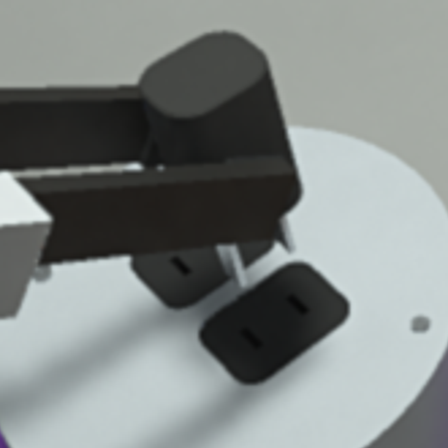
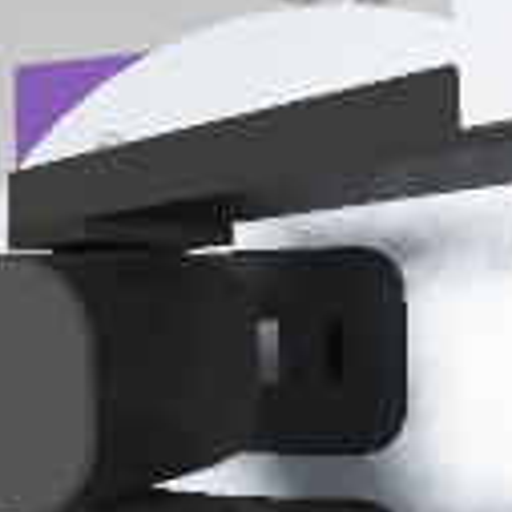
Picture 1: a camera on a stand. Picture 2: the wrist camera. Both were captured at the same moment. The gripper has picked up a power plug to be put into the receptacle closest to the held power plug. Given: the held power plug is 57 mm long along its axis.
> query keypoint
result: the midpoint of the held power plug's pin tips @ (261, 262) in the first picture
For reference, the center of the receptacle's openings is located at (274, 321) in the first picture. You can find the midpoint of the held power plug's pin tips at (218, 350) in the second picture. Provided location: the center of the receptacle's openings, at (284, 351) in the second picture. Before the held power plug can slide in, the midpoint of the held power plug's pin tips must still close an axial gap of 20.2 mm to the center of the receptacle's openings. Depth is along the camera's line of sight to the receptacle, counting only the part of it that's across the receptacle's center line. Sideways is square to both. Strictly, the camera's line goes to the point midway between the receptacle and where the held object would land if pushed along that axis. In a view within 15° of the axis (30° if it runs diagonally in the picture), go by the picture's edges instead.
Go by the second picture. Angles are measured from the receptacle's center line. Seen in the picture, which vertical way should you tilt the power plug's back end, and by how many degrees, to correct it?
Up, 3.6°
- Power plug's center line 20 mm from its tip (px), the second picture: (145, 362)
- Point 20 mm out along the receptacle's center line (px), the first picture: (257, 266)
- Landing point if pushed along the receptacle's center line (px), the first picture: (278, 318)
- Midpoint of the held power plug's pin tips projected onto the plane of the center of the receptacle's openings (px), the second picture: (275, 352)

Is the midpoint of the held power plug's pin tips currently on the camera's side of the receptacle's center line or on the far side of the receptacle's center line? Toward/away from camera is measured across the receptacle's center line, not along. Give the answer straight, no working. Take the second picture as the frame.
Far side
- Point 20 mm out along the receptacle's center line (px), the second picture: (229, 350)
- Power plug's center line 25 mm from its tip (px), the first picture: (237, 182)

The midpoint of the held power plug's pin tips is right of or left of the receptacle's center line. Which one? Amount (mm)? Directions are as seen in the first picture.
1.0 mm right
